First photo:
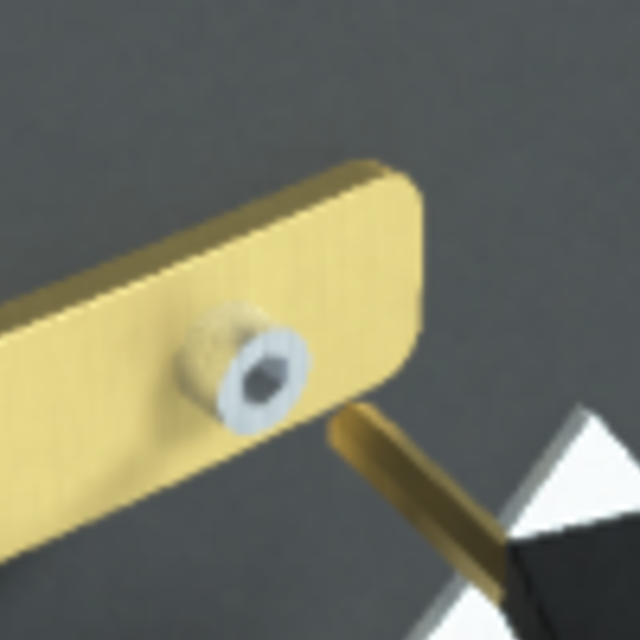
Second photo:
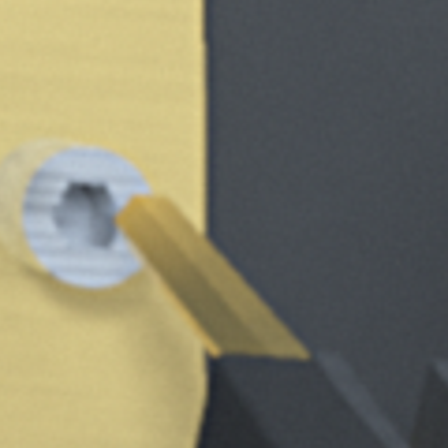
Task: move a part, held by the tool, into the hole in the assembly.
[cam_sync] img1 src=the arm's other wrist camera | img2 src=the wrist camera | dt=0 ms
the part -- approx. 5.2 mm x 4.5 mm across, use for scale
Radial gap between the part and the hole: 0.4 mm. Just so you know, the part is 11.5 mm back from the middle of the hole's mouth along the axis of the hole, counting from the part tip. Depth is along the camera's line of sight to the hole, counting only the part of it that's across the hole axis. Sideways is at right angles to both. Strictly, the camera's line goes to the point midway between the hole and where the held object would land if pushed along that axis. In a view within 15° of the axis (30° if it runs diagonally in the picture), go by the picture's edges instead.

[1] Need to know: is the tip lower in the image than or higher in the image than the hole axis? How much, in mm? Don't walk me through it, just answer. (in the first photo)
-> 1.3 mm higher
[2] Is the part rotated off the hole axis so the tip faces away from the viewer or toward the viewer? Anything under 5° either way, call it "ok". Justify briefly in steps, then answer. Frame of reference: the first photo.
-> Tip at [350, 423]
20 mm back along its center line: [450, 519]
If it were straight, that would be at [497, 521]
The difference has a component of 32.9 px toward the viewer
At about 6.35 px/mm, that's 32.9 / 6.35 = 5.2 mm
Its back end leans asin(5.2 / 20) = 15° that way, so its tip points away from the viewer
=> away
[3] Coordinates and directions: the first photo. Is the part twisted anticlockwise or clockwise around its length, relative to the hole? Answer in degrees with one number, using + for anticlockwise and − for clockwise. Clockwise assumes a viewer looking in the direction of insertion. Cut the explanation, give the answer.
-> 0
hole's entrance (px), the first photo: [264, 382]
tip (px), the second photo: [146, 221]
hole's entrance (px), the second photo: [89, 216]
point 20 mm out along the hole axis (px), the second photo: [208, 255]
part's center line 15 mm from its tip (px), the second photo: [216, 304]
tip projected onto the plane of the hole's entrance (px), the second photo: [82, 201]
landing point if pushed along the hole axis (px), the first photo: [274, 372]
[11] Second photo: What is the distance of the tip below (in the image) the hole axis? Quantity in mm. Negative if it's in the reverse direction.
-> -1.0
